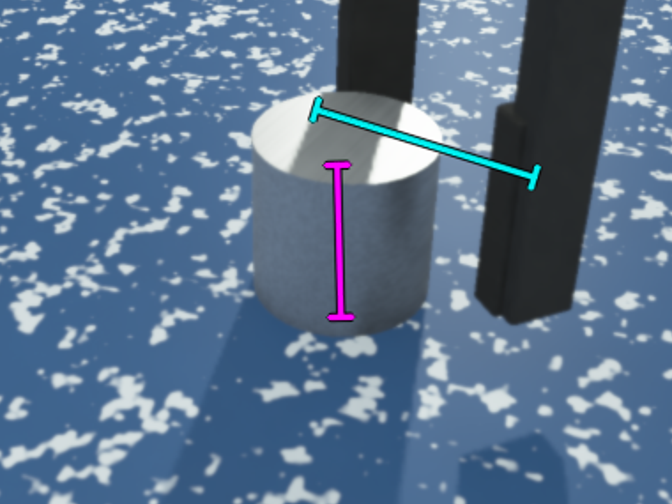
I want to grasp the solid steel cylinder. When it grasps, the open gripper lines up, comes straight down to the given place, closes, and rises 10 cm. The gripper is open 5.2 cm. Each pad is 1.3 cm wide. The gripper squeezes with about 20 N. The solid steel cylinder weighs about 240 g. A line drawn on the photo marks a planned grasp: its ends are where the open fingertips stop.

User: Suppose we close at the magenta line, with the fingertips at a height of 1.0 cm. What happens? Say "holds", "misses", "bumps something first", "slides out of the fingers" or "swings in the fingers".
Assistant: holds
